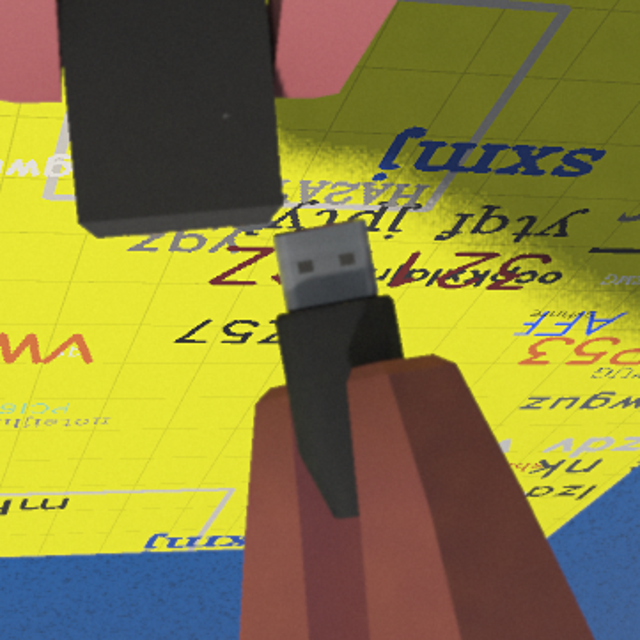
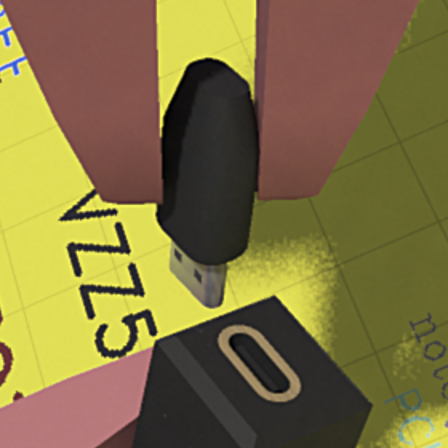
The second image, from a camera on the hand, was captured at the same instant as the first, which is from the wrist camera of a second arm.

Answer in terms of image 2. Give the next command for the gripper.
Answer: Swing the gripped part's rear end 5° right, pivoting on its tip. Shift the gripped part 8.4 mm right and 7.8 mm toward the camera. Then guide it straight in.
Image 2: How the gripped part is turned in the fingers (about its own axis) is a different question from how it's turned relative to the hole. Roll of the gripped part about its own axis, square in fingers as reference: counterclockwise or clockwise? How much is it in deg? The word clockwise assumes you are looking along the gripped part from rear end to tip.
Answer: counterclockwise, 32°
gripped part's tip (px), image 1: (318, 226)
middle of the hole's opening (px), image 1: (188, 230)
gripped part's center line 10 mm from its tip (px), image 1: (338, 337)
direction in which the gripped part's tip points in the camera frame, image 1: [-0.18, -0.98, -0.02]
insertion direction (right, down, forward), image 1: [-0.09, -0.99, -0.06]
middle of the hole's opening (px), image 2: (258, 362)
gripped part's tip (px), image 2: (195, 285)
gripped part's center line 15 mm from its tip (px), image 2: (207, 170)
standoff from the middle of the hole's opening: 0.7 mm
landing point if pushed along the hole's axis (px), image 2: (194, 290)
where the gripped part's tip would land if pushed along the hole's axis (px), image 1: (317, 218)
